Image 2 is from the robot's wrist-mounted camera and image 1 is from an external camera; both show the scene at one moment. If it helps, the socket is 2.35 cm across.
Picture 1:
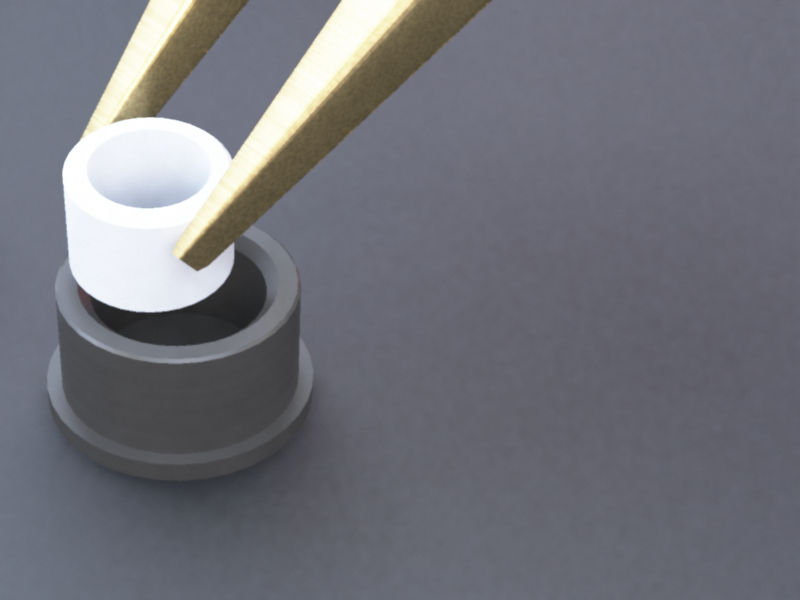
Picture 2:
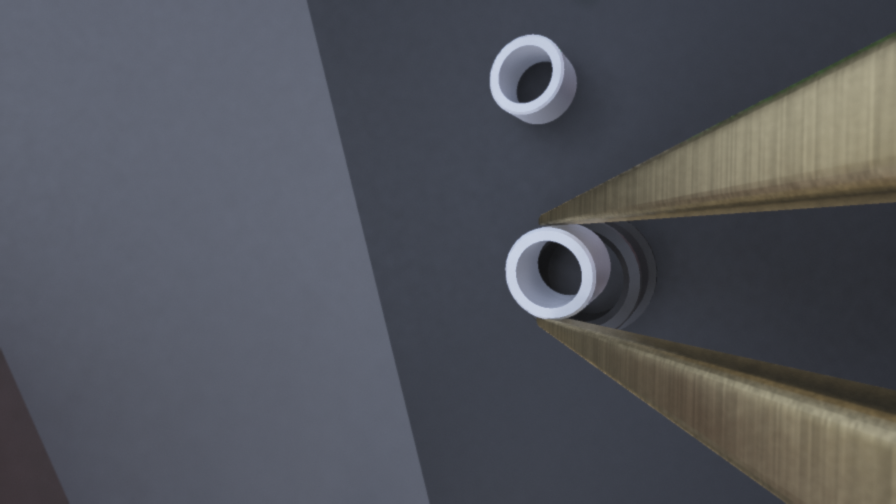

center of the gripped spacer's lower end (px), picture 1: (152, 255)
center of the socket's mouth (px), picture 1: (178, 281)
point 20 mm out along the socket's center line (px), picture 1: (175, 157)
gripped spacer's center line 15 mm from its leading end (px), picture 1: (148, 168)
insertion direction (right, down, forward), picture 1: [-0.05, 0.78, 0.62]
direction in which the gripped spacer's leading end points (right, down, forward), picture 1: [-0.06, 0.72, 0.69]
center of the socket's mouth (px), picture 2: (575, 278)
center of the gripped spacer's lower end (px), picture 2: (567, 265)
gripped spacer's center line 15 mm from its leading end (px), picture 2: (547, 274)
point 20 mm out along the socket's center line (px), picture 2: (554, 288)
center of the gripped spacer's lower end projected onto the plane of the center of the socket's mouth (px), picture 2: (569, 264)
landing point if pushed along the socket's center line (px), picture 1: (152, 271)

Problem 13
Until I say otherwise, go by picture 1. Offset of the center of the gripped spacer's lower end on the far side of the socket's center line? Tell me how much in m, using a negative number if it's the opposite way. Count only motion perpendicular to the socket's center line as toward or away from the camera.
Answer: 0.0024

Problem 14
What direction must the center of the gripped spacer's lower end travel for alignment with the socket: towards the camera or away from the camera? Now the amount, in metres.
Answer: towards, 0.0024 m

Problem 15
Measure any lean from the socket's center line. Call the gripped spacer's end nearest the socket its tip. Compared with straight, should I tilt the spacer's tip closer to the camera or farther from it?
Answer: Closer to the camera.

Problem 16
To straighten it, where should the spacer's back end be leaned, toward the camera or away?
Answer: It should be leaned away from the camera.

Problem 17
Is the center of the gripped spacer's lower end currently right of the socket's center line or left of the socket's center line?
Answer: left

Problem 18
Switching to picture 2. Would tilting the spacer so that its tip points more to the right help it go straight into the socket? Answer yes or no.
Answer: no

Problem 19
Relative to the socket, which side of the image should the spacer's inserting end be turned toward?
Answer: Left
